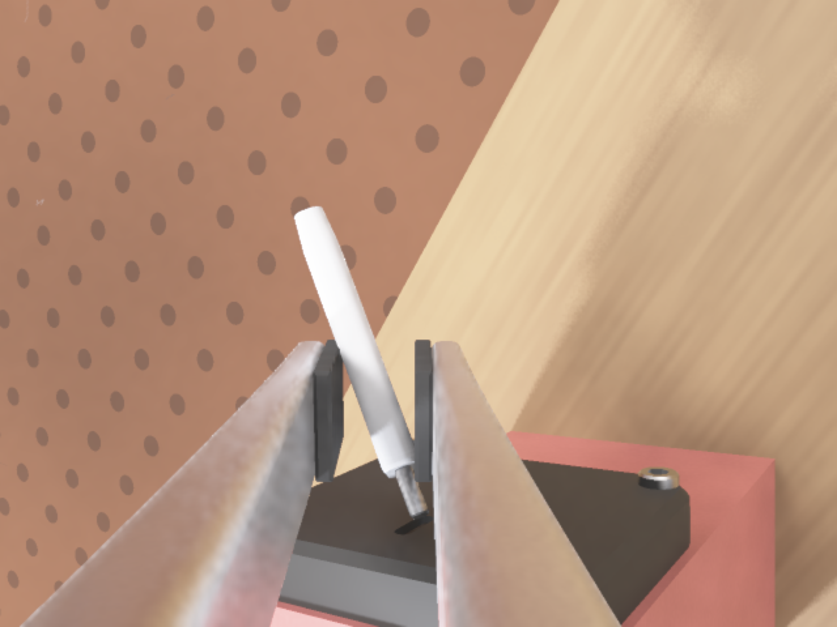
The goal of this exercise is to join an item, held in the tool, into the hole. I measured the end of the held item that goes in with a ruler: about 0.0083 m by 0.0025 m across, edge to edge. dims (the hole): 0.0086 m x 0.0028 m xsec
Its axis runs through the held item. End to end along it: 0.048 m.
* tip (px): (420, 515)
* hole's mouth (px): (414, 524)
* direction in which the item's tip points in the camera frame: [0.35, 0.90, -0.26]
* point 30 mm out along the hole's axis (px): (405, 322)
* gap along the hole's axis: 2.7 mm
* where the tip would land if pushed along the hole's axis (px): (421, 534)

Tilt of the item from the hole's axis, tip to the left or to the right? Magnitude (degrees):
18° right

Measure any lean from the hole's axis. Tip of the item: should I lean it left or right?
Left.

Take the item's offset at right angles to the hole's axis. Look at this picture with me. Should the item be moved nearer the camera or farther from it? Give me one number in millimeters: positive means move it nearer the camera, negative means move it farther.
-4.0 mm

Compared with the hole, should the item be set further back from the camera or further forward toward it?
Further back

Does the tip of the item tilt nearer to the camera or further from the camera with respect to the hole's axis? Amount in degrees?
23° nearer

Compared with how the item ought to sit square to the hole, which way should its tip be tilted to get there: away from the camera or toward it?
Away from the camera

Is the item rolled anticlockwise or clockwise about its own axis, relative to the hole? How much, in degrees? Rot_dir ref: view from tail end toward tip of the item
34° anticlockwise
